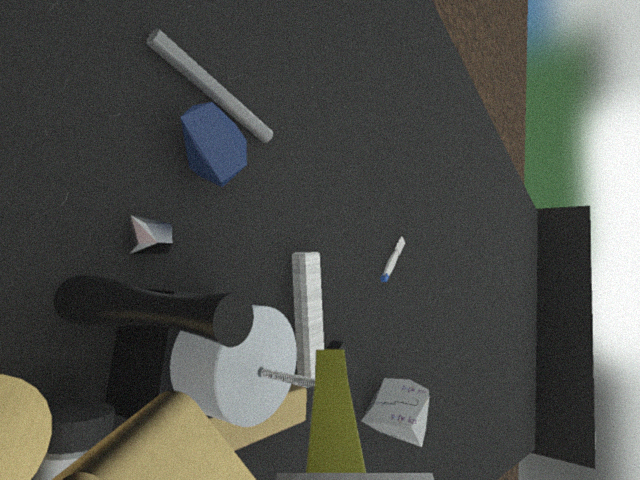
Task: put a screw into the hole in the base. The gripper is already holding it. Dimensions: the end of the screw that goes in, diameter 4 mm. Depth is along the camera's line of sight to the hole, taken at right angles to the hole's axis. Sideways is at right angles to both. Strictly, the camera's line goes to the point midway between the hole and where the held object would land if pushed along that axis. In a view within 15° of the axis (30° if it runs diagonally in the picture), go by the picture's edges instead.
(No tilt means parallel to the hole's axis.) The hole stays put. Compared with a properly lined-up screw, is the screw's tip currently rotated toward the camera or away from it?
The tip is rotated 4° away from the camera.

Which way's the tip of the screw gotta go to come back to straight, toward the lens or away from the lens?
Toward

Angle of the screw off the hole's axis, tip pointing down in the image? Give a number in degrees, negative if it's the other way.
0

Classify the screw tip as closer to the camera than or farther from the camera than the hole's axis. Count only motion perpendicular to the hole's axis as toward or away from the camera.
Closer
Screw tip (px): (264, 372)
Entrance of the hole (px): (261, 371)
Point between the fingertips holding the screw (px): (329, 380)
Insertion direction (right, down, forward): [-0.81, 0.03, 0.58]
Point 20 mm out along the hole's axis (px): (294, 379)
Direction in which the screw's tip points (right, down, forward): [-0.77, 0.06, 0.63]
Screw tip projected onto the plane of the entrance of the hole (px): (256, 371)
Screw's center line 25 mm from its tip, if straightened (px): (308, 382)
